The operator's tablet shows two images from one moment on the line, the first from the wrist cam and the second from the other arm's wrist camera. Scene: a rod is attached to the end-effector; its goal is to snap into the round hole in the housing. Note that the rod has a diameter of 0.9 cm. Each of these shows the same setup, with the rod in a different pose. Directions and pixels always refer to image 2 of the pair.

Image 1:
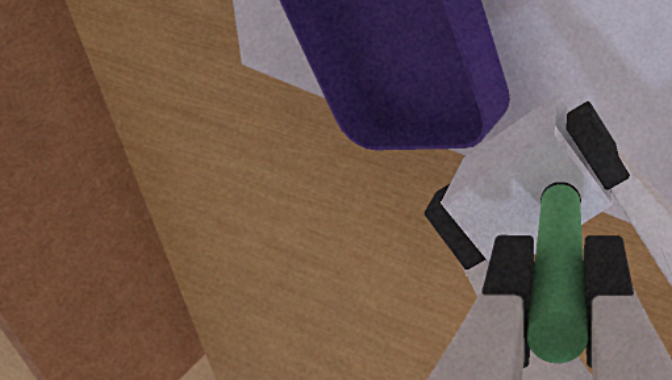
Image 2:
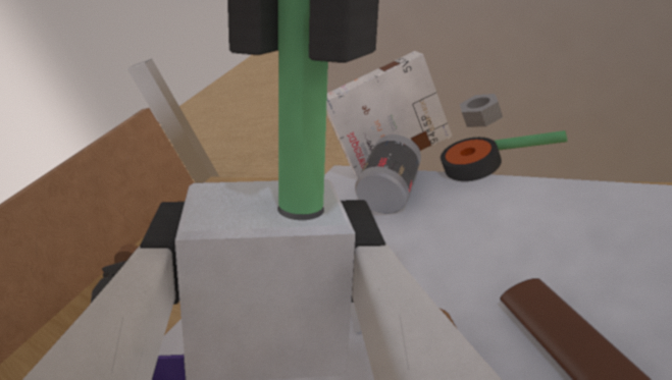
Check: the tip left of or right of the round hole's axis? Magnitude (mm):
0.0 mm

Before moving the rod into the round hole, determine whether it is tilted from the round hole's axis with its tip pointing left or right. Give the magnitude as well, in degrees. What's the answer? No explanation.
0°

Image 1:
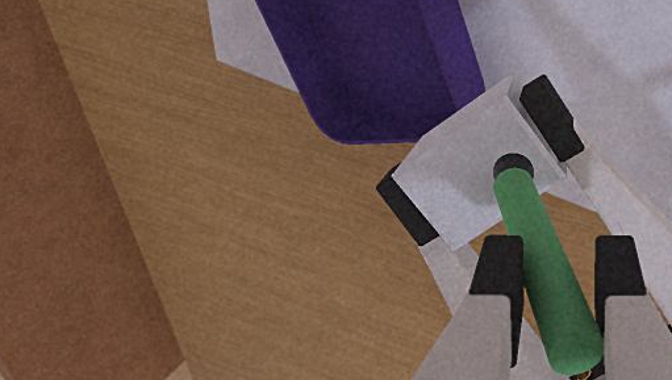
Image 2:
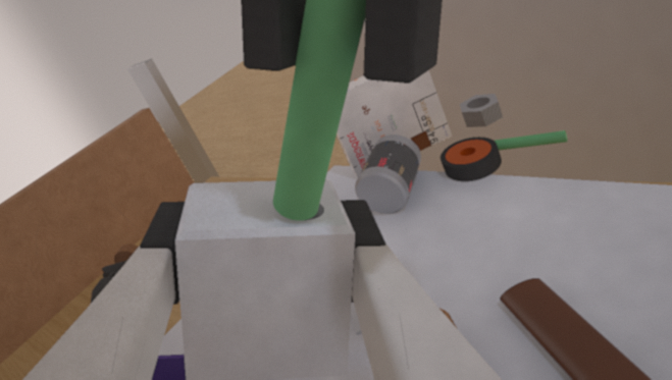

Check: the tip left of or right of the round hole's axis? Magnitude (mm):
1.1 mm left

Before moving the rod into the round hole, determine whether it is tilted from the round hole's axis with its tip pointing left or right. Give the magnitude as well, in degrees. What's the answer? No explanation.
8° left
